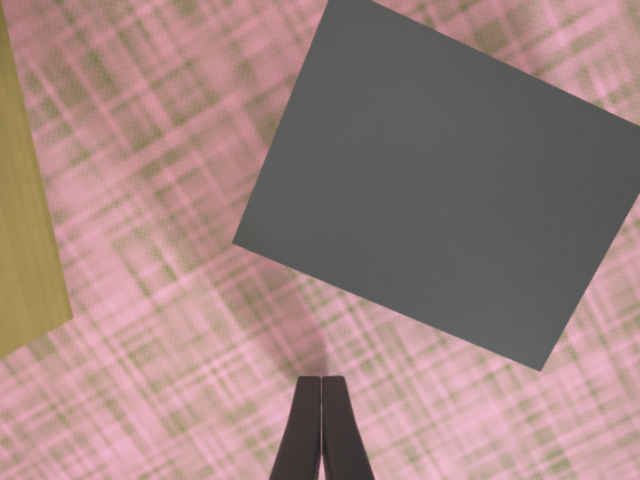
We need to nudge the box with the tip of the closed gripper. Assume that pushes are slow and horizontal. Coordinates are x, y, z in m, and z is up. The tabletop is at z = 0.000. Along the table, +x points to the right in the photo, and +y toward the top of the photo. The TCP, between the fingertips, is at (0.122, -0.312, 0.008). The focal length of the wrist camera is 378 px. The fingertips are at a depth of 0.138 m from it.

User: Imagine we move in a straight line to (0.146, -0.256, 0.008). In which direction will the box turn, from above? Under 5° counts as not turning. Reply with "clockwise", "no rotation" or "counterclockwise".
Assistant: no rotation
